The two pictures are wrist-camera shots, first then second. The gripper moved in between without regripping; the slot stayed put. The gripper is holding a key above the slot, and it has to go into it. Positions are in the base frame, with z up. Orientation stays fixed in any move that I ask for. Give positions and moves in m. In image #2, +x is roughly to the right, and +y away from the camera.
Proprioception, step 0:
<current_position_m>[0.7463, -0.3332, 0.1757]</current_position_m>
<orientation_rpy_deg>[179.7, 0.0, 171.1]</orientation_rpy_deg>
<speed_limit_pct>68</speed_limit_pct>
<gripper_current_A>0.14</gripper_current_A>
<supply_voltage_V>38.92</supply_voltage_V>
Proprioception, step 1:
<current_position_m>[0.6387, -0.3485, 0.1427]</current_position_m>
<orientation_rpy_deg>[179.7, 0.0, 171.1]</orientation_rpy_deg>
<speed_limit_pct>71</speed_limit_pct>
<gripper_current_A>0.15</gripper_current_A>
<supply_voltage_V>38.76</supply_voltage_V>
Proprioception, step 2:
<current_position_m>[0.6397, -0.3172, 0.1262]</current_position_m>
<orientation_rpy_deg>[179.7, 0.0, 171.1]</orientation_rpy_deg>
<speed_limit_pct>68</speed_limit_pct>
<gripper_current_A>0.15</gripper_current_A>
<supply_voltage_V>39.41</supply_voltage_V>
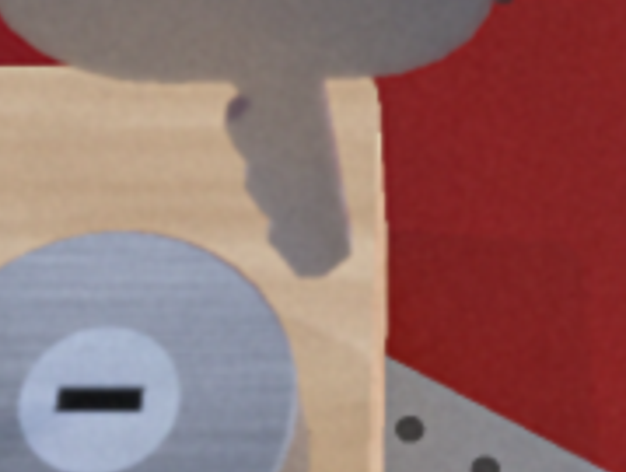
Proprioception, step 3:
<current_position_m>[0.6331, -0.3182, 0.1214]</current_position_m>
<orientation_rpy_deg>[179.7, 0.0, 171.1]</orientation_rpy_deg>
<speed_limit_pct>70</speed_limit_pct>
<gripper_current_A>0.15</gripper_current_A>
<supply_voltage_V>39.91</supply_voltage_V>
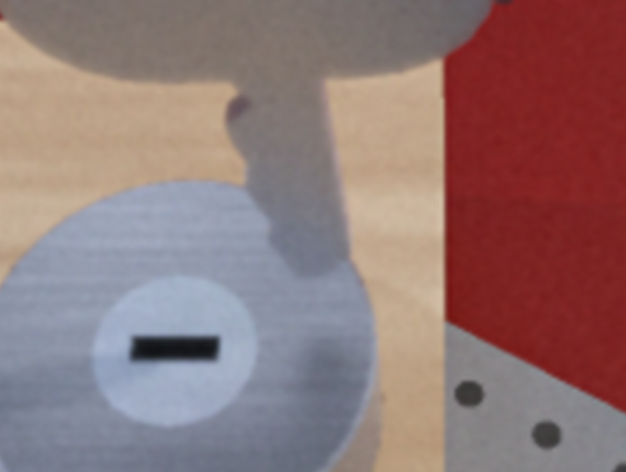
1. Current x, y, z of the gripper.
[0.6331, -0.3182, 0.1214]
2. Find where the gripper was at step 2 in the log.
[0.6397, -0.3172, 0.1262]
